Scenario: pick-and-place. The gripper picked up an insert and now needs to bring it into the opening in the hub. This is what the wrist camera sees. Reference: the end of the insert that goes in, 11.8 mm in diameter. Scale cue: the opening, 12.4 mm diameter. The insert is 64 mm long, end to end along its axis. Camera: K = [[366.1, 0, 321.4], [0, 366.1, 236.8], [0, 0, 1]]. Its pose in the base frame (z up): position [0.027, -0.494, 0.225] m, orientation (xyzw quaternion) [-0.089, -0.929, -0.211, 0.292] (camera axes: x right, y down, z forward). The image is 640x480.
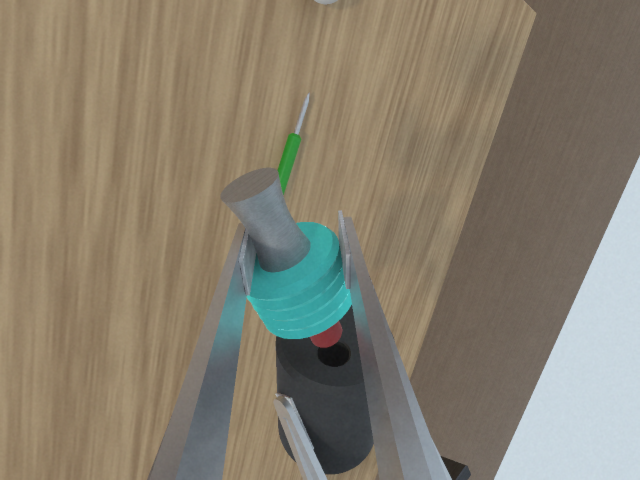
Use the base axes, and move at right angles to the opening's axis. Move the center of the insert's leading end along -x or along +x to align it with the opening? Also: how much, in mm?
5 mm -x
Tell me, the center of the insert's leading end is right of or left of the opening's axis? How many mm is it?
3 mm left
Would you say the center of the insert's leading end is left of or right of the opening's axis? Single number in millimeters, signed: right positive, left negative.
-3
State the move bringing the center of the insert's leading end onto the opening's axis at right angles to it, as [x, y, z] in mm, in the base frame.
[-4.5, -0.1, -0.7]
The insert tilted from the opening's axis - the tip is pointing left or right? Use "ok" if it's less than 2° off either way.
right
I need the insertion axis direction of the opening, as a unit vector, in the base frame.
[0.00, 0.99, -0.16]
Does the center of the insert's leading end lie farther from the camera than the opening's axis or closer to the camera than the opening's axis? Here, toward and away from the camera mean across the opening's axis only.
closer
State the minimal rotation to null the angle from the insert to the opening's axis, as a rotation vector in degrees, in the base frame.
[-11, -3, -19]
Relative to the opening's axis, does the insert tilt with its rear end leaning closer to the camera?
yes
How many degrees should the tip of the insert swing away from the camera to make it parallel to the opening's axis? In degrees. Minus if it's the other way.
-4
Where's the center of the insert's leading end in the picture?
(327, 334)
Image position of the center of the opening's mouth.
(333, 351)
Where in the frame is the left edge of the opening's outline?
(317, 350)
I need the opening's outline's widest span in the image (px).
32
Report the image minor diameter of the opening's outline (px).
26
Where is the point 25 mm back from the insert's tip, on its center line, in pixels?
(302, 286)
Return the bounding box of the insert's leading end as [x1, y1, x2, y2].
[312, 321, 341, 347]
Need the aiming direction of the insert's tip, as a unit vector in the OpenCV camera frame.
[0.33, 0.77, 0.55]
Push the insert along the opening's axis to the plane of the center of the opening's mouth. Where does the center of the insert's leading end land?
(325, 358)
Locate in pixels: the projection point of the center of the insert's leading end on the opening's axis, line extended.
(335, 327)
